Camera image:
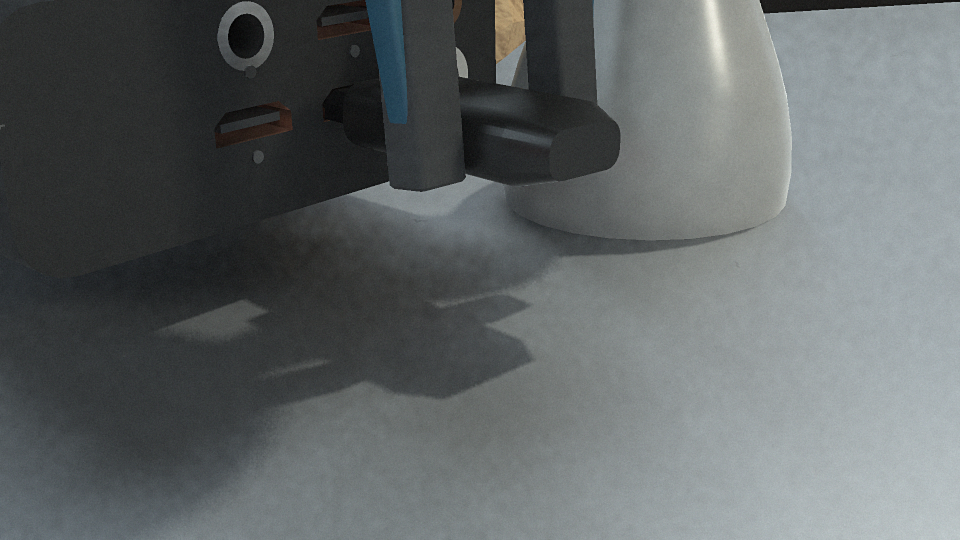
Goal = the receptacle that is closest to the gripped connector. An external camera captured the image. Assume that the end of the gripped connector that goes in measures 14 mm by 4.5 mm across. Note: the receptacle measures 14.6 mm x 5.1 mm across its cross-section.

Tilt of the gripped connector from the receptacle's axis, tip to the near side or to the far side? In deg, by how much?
far side, 3°
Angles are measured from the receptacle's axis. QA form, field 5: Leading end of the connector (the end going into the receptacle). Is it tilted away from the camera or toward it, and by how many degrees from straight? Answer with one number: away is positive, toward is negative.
3°
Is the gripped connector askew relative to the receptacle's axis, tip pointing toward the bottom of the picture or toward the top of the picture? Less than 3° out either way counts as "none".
none
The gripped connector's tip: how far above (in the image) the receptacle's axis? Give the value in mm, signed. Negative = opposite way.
0.0
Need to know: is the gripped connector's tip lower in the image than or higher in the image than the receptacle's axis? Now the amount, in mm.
0.0 mm
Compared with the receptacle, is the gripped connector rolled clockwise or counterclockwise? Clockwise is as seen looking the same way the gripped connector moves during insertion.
clockwise
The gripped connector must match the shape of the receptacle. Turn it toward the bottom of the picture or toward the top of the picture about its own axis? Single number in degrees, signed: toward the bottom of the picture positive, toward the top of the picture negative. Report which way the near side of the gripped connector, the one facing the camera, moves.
+2
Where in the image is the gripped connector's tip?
[358, 99]
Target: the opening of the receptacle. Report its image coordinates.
[356, 98]
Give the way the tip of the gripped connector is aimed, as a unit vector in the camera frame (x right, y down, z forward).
[-0.69, -0.24, 0.68]
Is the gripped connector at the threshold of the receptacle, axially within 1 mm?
yes
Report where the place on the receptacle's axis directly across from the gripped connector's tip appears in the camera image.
[358, 99]
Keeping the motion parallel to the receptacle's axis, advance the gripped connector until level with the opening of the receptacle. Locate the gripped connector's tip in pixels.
[355, 99]
